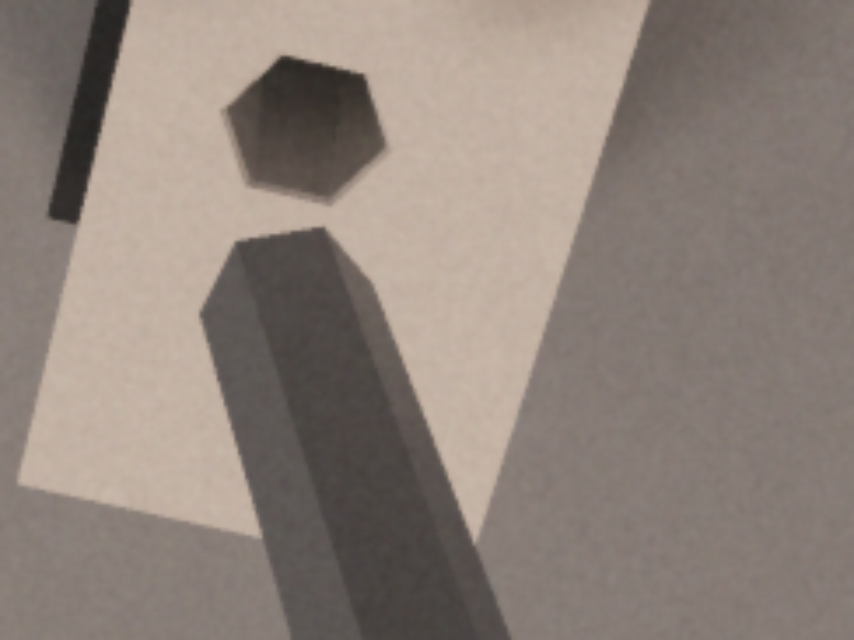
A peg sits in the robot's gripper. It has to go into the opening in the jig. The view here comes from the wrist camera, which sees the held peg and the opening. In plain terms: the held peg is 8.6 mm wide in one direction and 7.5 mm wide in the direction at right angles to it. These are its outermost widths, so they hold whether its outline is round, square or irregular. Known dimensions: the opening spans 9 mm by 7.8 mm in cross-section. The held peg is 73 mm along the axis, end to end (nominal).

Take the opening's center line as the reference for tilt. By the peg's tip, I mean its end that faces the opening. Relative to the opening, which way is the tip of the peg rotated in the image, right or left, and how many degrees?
Left, 13 degrees
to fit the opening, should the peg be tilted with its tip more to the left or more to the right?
right
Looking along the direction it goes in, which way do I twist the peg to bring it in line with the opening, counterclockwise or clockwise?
Twist it 19° clockwise.
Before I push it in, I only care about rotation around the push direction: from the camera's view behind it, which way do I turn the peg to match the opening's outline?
Clockwise
